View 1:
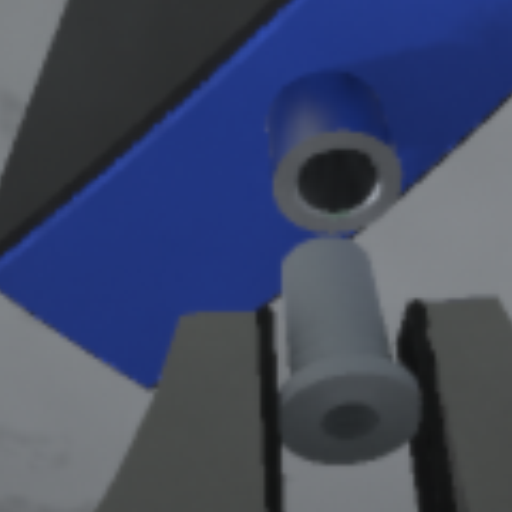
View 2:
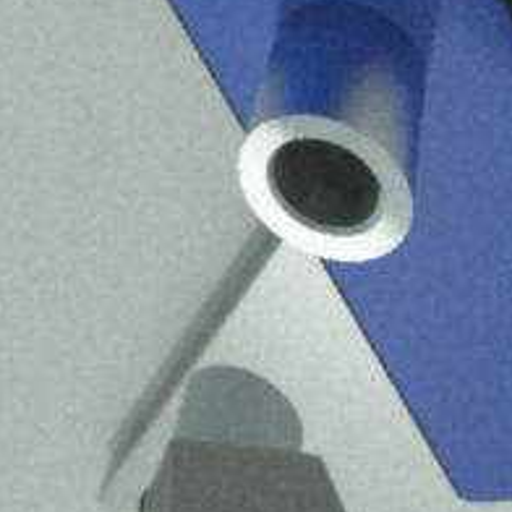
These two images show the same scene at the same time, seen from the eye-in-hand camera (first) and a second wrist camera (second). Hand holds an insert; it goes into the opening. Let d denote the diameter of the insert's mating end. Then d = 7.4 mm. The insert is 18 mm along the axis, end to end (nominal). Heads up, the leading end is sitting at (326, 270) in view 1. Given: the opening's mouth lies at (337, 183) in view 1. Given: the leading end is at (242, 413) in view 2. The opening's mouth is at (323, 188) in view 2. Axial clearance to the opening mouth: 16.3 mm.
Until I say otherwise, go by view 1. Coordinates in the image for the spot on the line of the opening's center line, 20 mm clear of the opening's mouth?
(363, 310)

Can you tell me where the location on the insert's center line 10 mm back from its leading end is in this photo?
(338, 347)

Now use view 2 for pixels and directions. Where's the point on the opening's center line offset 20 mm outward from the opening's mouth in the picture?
(269, 463)

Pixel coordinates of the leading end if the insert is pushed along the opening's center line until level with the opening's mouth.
(290, 202)

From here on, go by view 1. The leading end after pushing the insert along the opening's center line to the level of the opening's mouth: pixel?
(310, 171)

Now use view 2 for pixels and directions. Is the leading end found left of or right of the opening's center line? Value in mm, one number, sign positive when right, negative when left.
-2.0

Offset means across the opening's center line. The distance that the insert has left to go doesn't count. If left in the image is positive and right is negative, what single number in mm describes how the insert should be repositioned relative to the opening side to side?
-2.0 mm

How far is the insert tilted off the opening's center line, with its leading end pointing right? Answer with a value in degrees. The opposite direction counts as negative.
0

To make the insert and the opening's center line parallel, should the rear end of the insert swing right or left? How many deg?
0°

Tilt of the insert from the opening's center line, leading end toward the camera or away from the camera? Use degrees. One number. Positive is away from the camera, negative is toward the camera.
0

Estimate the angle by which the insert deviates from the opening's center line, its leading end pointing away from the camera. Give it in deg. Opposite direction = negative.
0

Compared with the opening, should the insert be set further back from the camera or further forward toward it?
Further forward

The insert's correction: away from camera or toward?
Toward the camera.

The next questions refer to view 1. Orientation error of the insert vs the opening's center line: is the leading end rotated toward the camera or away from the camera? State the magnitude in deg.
0°

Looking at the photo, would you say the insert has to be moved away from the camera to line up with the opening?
Yes

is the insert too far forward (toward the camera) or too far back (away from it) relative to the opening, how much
too far forward, 2.1 mm
